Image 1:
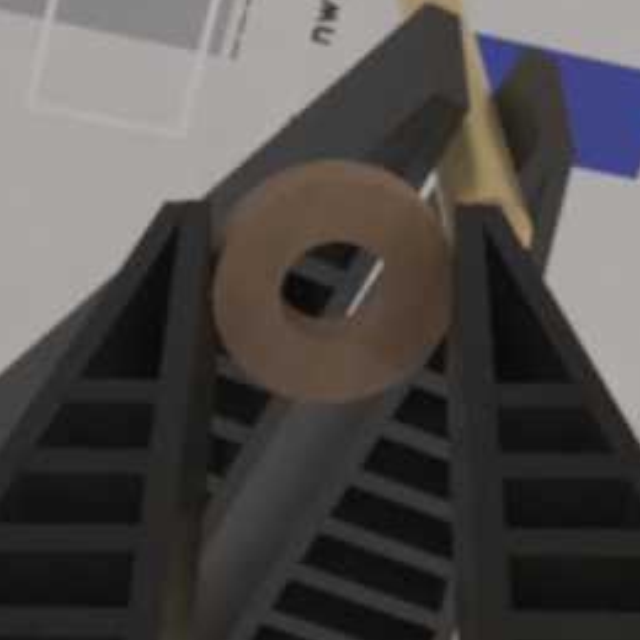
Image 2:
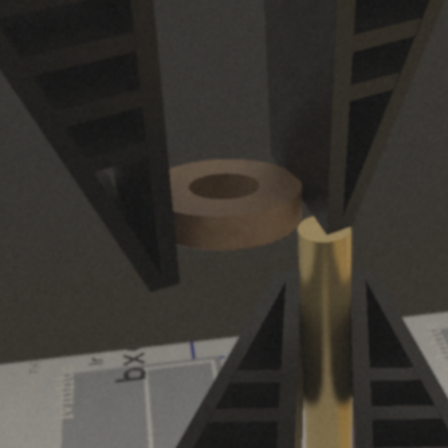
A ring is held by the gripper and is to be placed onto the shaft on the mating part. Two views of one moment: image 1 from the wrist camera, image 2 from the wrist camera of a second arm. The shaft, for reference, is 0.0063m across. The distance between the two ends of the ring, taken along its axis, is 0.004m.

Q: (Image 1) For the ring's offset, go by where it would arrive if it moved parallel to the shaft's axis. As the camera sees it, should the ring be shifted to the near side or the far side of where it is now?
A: the far side
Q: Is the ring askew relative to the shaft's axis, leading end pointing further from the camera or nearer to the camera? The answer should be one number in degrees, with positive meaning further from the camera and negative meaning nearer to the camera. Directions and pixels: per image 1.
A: 4.8
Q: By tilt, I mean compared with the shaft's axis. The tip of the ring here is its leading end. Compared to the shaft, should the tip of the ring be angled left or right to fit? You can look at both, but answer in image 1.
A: Right.
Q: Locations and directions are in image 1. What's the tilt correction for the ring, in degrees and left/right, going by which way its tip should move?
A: 4.9° right
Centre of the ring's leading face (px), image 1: (328, 269)
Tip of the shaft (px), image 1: (489, 235)
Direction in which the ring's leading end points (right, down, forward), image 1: [-0.15, -0.31, 0.94]
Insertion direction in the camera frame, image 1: [-0.08, -0.41, 0.91]
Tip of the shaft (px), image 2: (324, 228)
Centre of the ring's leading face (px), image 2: (225, 219)
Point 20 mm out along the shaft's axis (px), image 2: (321, 73)
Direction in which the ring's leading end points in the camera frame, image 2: [-0.01, 0.93, 0.37]
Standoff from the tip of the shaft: 4.6 mm
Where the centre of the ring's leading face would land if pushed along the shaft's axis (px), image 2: (227, 253)
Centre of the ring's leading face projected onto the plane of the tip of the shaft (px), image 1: (326, 239)
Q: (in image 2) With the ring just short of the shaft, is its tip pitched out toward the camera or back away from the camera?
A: Out toward the camera
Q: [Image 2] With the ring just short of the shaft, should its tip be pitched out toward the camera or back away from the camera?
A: Back away from the camera
